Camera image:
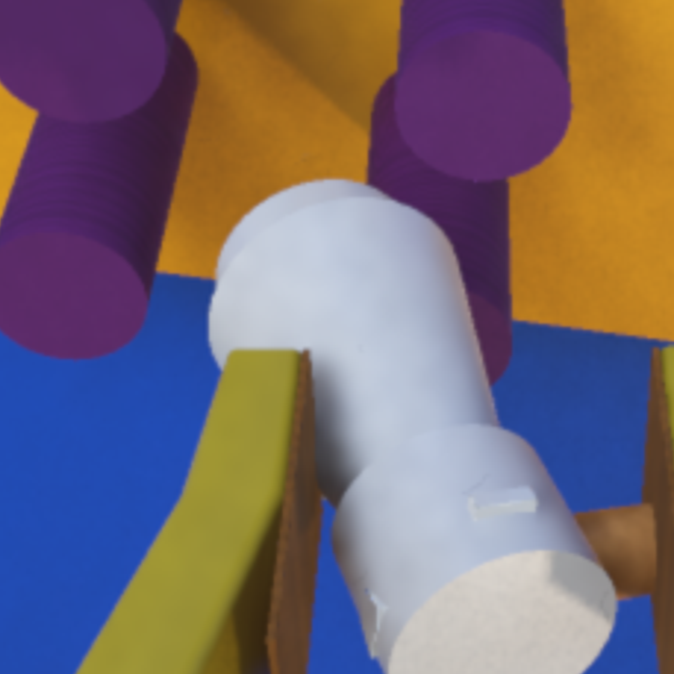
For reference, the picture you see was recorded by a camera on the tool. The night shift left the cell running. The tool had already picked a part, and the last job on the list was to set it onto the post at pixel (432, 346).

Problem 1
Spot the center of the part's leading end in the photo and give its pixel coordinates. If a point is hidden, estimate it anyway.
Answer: [315, 265]
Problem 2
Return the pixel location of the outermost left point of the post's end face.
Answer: [352, 341]
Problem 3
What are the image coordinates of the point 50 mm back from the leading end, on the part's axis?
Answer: [460, 553]
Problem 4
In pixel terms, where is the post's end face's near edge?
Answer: [438, 284]
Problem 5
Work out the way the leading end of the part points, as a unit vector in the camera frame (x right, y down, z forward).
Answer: [-0.37, -0.58, 0.73]
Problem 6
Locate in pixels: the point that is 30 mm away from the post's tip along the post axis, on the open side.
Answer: [428, 519]
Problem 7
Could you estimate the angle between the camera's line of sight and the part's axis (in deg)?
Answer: 39°
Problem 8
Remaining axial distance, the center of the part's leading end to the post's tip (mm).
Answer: 4.3 mm
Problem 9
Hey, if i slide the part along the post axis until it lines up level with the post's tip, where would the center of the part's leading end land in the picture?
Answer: [318, 243]
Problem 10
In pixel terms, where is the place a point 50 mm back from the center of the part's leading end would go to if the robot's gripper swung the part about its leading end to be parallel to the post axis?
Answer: [279, 584]
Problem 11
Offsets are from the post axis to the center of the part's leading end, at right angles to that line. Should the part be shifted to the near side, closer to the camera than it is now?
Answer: No
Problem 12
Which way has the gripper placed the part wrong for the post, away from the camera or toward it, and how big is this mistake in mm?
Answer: Toward the camera, 15.1 mm.
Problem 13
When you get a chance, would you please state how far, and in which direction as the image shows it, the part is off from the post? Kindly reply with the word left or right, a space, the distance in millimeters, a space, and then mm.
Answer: left 14.9 mm
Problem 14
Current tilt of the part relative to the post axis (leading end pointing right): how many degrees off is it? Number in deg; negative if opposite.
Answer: -20
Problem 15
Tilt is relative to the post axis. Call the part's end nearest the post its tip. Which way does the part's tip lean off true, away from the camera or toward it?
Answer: Away
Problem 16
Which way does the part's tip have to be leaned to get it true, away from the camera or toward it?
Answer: Toward
